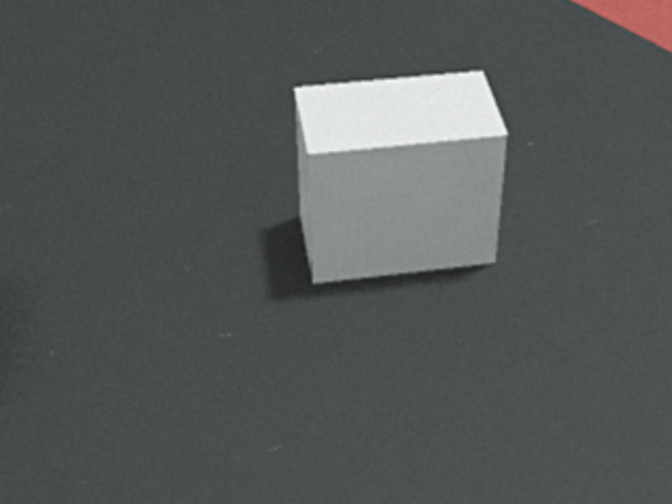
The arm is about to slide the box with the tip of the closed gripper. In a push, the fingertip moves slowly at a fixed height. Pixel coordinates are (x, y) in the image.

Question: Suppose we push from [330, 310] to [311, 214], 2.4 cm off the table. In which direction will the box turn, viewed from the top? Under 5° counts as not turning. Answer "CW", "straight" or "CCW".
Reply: CW
